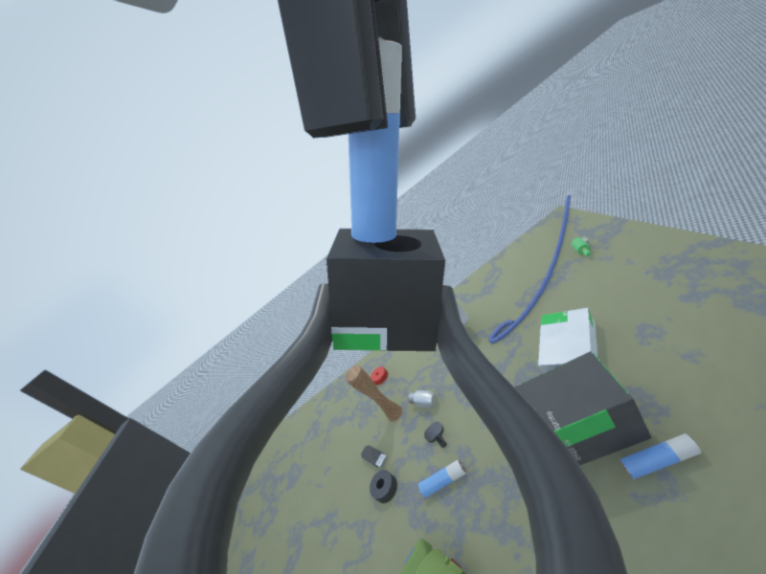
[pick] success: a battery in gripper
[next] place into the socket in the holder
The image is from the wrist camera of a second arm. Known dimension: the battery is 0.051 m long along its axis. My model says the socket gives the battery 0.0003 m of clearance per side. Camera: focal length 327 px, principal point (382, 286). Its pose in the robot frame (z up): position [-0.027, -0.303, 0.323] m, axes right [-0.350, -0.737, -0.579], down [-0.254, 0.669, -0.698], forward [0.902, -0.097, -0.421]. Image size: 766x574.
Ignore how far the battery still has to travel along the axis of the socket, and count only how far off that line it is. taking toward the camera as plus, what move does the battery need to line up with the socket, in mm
+4 mm

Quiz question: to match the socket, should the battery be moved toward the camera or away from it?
Toward it

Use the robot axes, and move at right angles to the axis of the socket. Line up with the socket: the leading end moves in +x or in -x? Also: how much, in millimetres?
7 mm -x

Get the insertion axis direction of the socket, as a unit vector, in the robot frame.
[0.20, 0.55, -0.81]

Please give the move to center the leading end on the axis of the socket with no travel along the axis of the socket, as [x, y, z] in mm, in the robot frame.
[-6.5, -3.8, -4.2]

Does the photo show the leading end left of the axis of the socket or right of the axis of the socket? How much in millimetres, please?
8 mm left

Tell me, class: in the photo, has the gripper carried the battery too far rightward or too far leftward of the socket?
It has carried it too far leftward.
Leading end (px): (373, 235)
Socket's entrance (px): (397, 243)
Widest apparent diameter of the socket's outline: 48 px
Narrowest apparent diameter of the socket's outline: 17 px
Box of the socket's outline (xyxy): [373, 235, 421, 252]
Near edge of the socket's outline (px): (398, 252)
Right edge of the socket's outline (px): (421, 243)
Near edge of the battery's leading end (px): (373, 243)
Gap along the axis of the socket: 1 mm
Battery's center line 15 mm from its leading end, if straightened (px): (373, 187)
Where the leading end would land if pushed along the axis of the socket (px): (373, 238)
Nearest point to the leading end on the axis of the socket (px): (397, 240)
